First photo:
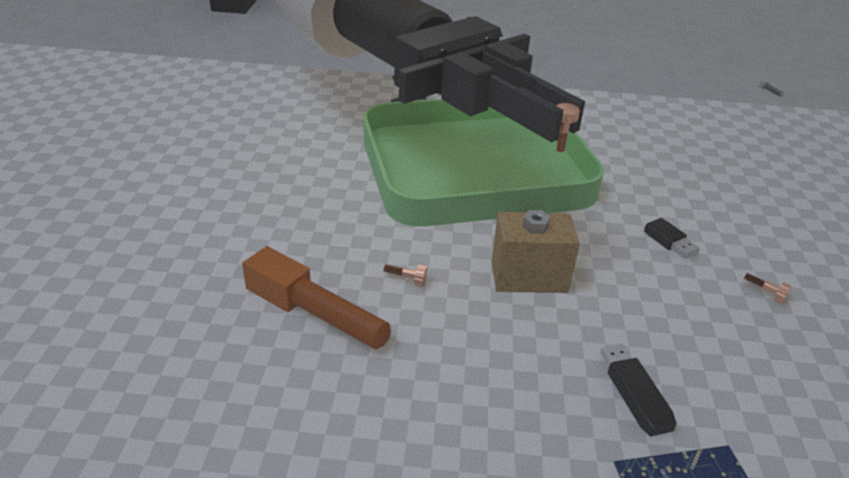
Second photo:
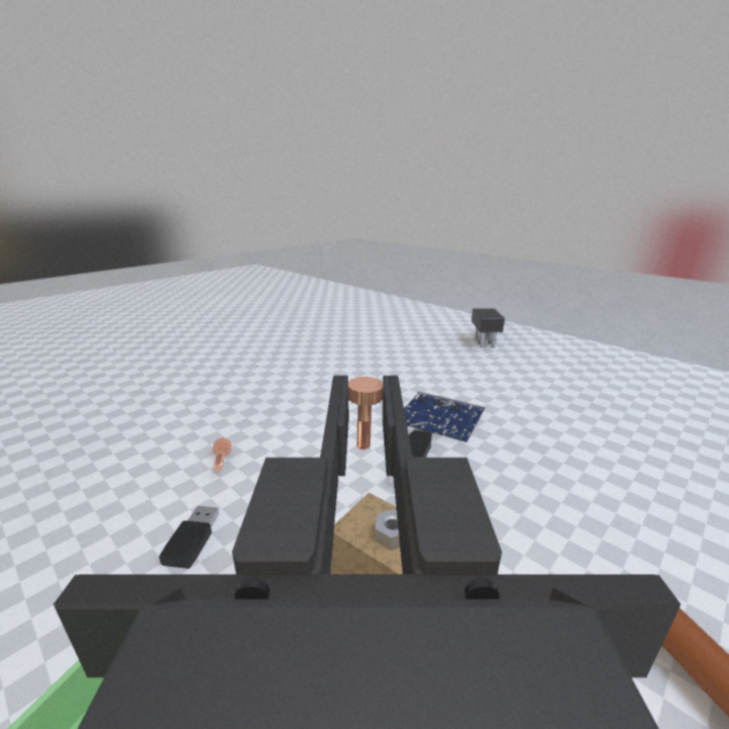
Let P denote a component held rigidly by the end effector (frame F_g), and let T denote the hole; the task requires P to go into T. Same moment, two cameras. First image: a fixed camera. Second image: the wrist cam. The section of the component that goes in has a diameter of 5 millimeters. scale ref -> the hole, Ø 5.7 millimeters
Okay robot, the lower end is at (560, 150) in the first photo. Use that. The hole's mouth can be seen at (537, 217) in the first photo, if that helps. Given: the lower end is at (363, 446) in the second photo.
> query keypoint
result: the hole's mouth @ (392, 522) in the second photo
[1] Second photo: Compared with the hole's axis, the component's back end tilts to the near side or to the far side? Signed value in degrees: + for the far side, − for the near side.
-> 0
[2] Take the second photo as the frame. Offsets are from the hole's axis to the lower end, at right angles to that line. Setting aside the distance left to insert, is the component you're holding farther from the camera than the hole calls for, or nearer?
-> Nearer
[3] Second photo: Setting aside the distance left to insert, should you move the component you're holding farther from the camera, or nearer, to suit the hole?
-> Farther
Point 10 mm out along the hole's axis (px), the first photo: (539, 202)
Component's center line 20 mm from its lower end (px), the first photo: (566, 116)
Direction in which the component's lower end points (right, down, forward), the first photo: [-0.03, 0.77, 0.64]
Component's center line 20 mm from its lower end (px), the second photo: (365, 395)
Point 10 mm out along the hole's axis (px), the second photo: (393, 503)
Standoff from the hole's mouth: 38 mm
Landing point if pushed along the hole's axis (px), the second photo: (363, 526)
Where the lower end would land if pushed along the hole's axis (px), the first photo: (549, 208)
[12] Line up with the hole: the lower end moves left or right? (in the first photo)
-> Left
